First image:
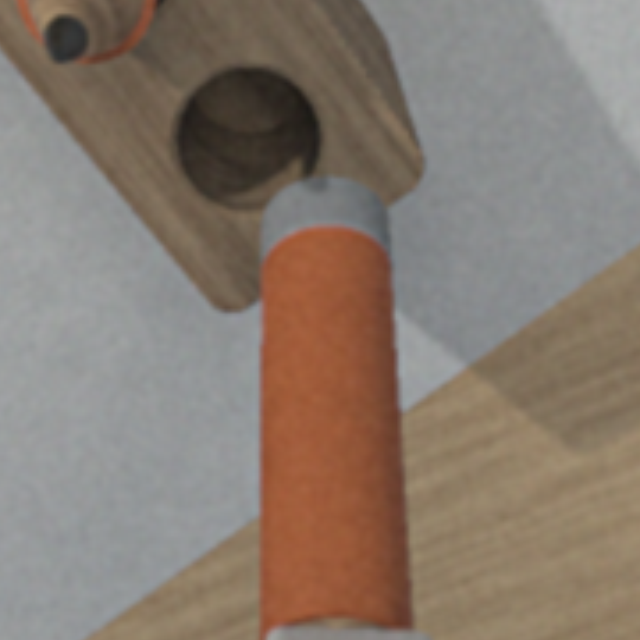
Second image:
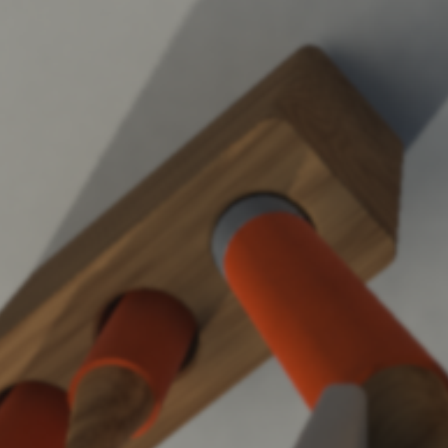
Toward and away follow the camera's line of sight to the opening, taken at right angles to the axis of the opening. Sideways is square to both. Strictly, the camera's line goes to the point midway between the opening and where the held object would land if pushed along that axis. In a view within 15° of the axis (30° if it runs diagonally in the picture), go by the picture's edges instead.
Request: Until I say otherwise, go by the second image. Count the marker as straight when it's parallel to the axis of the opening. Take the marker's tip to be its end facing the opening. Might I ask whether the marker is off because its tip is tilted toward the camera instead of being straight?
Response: No

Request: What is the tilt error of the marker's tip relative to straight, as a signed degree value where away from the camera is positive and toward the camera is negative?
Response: +9°

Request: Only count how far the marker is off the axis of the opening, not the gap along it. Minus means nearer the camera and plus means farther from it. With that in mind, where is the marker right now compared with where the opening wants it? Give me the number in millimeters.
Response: -10.7 mm

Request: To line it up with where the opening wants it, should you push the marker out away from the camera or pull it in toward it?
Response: Push out

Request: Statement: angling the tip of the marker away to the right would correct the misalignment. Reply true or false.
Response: true

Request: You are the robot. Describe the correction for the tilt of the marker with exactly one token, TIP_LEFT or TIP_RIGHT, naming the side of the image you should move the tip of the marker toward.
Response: TIP_RIGHT
